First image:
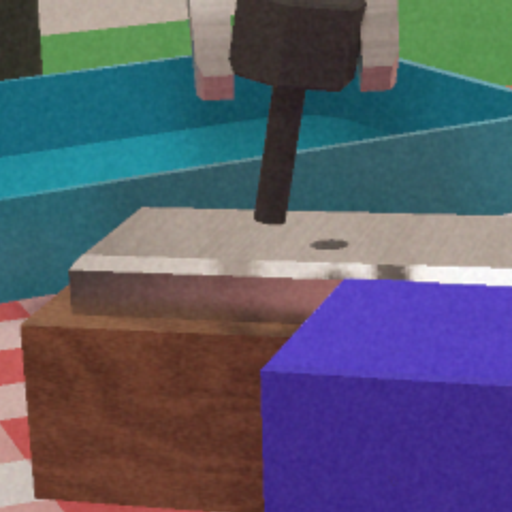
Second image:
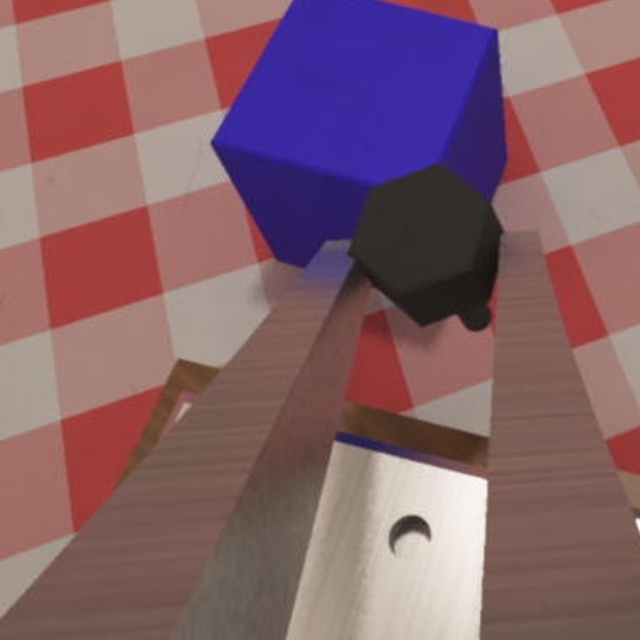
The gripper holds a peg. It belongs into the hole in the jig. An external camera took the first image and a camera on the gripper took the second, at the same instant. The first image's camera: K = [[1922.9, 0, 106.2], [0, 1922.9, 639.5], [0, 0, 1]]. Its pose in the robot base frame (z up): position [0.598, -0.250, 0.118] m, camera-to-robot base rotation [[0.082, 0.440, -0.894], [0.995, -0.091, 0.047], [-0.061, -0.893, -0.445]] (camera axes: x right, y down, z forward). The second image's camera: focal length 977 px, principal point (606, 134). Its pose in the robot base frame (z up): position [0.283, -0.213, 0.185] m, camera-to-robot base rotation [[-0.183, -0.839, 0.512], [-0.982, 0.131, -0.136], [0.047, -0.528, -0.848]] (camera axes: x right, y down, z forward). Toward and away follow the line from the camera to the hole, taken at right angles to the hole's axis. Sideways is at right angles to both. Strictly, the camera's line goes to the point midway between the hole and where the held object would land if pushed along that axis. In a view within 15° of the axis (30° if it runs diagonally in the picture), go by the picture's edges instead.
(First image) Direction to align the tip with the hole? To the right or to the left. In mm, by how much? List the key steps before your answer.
Tip at (269, 220), hole at (329, 244)
Gap along the axis ≈ 11.3 mm
Pushed straight in, it lands at (271, 300)
Its miss has a component of 58.9 px to the left
Scale that way ≈ 6.83 px/mm
Offset = 58.9 / 6.83 = 8.6 mm
Final answer: Right, 8.6 mm
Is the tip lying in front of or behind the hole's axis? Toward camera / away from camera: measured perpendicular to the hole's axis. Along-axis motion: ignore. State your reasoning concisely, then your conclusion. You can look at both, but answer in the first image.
The first image: tip at (269, 220), hole at (329, 244)
The second image: tip at (477, 317), hole at (409, 537)
Let g be the gap along the axis, d the offset away from the first image's camera, and s the offset to the right in the first image
s ≈ -8.6 mm
In the first image it looks 3.5 mm out along the axis: 0.97 g + 0.26 d = 3.5
In the second image it looks 18.3 mm out along the axis: 0.21 g - 0.76 d + 0.62 s = 18.3
Solving: g = 11.1 mm, d = -28.0 mm
Final answer: In front
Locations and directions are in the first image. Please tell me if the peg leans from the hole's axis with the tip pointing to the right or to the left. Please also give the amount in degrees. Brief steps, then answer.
Tip at (269, 220)
20 mm back along its center line: (291, 73)
If it were straight, that would be at (265, 72)
The difference has a component of 25.5 px to the right
At about 7.52 px/mm, that's 25.5 / 7.52 = 3.4 mm
Its tail end leans asin(3.4 / 20) = 10° that way, so its tip points to the left
Final answer: Left, 10°
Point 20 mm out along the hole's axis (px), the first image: (328, 112)
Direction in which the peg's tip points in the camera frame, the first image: [-0.11, 0.88, 0.45]
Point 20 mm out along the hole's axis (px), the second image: (389, 508)
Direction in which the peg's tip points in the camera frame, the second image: [0.12, 0.52, 0.85]
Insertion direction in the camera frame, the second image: [-0.05, 0.53, 0.85]
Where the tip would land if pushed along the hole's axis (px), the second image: (482, 344)
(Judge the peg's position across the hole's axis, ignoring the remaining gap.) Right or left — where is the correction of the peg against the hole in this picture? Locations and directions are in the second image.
Left
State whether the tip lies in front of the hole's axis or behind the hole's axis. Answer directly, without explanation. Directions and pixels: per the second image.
Behind
